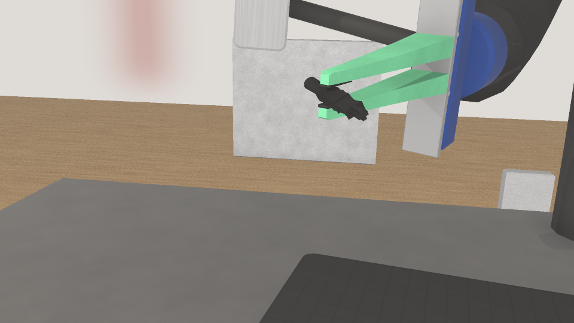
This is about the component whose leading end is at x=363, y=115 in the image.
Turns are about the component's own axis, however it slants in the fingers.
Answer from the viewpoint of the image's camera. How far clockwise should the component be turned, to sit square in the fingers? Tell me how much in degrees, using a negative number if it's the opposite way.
30

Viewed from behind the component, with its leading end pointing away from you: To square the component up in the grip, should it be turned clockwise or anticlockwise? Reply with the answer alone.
anticlockwise

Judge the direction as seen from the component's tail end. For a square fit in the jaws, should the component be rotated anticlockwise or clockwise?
anticlockwise
